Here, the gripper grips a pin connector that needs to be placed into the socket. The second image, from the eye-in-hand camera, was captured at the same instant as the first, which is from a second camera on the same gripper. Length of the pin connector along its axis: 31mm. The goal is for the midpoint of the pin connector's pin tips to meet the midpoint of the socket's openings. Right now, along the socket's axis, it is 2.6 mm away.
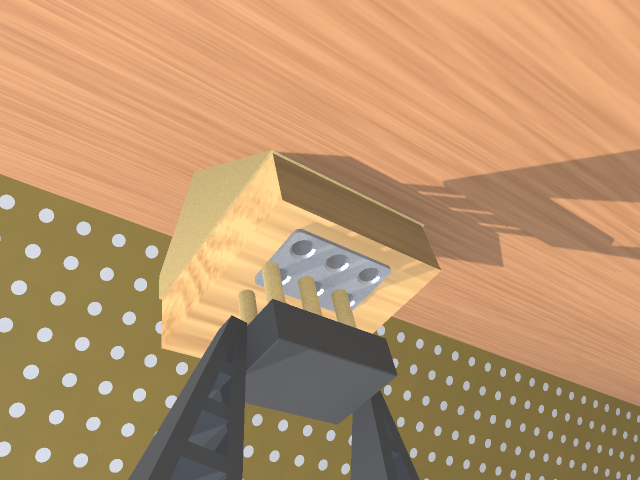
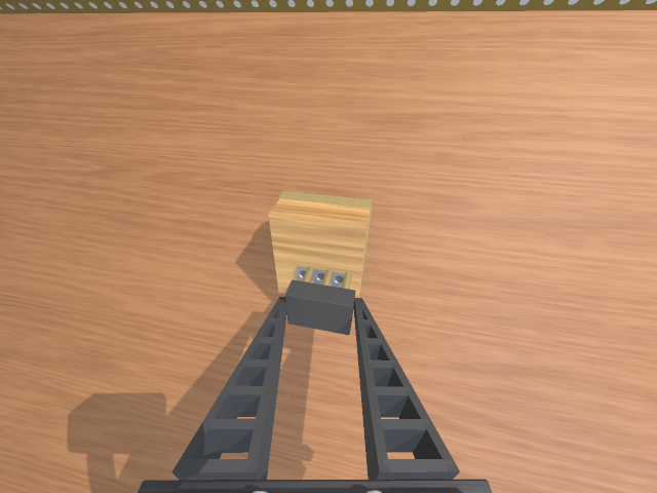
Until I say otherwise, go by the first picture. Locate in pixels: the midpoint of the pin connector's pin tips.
(293, 294)
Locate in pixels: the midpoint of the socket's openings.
(324, 276)
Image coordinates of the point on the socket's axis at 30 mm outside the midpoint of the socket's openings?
(346, 363)
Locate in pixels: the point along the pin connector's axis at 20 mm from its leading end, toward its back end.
(304, 352)
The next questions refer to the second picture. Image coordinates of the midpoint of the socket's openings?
(321, 283)
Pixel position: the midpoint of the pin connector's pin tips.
(329, 278)
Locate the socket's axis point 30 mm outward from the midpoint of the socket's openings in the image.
(309, 318)
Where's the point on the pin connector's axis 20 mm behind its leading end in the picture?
(322, 301)
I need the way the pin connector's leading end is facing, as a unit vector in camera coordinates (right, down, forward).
[0.20, -0.58, 0.79]
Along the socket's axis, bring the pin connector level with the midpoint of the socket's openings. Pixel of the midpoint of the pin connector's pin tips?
(329, 276)
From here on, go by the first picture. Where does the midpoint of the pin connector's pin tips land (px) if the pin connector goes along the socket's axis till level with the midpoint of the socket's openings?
(292, 288)
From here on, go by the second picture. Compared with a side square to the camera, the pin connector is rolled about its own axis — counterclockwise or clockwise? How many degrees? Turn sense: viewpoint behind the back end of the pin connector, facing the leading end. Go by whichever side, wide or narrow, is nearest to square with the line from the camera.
10.2 degrees counterclockwise
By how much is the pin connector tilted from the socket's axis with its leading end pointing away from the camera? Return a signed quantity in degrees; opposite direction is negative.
0.0
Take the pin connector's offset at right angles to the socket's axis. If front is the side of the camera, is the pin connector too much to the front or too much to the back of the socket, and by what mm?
Too much to the front, 9.0 mm.
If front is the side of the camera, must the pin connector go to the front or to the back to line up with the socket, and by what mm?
To the back, 9.0 mm.
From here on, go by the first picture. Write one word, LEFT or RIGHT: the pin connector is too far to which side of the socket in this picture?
LEFT
